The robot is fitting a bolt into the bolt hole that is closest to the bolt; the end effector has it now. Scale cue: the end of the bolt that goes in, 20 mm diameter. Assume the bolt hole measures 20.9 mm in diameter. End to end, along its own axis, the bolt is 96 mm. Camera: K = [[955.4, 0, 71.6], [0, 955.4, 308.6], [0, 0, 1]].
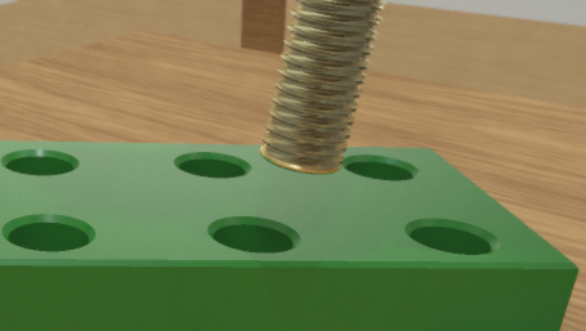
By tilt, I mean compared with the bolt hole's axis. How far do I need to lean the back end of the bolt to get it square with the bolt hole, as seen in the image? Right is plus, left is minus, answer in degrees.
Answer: -5°
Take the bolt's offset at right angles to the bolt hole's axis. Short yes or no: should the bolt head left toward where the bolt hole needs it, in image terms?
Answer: Yes
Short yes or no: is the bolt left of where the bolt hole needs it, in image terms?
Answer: No
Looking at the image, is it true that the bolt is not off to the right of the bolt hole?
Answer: No
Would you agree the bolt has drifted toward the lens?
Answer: Yes
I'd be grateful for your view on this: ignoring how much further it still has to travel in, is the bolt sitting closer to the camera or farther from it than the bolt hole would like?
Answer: closer
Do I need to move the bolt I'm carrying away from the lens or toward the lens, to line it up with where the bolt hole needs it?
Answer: I need to move it away from the lens.
